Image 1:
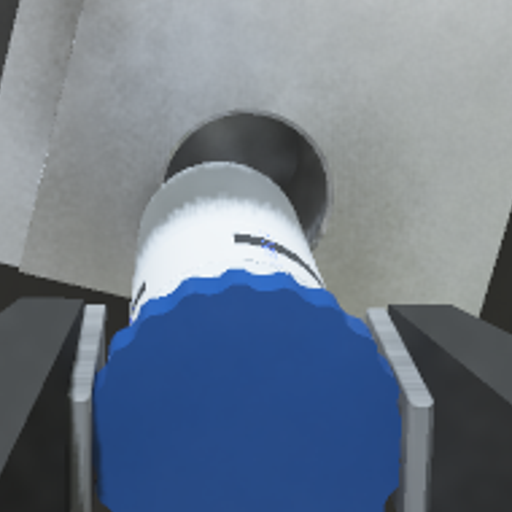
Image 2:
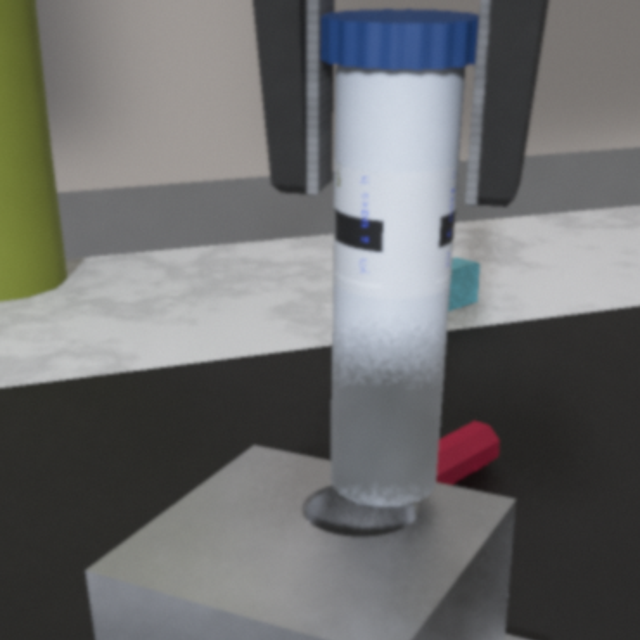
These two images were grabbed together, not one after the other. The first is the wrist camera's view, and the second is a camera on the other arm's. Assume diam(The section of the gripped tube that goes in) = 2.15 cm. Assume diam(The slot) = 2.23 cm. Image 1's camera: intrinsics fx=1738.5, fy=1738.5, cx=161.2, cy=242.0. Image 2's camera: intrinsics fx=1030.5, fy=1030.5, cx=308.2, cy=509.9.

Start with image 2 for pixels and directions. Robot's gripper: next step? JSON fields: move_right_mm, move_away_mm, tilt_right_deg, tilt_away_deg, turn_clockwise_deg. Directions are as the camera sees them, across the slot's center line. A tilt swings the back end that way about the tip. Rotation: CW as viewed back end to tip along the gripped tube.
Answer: {"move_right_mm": -4.6, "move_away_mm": -4.6, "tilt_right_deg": -1, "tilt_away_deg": 2, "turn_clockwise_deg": 0}

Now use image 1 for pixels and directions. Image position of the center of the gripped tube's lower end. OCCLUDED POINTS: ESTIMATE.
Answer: (219, 240)

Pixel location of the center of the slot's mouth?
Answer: (245, 196)

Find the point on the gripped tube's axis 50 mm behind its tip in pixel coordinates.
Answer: (231, 332)

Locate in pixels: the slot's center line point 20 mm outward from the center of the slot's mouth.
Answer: (257, 228)

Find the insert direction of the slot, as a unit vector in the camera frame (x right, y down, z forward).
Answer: [-0.02, -0.22, 0.97]

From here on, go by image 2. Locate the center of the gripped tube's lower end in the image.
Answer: (382, 484)

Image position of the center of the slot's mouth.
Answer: (360, 508)

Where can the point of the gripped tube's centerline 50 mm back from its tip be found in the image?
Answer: (393, 242)

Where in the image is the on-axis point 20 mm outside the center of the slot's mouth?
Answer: (360, 417)

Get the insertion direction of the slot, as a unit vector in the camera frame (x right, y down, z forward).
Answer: [0.02, 0.88, 0.47]

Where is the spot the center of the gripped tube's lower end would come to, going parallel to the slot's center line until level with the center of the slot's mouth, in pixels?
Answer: (382, 497)

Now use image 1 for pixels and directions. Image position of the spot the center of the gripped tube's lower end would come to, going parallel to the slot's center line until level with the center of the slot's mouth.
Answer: (217, 235)
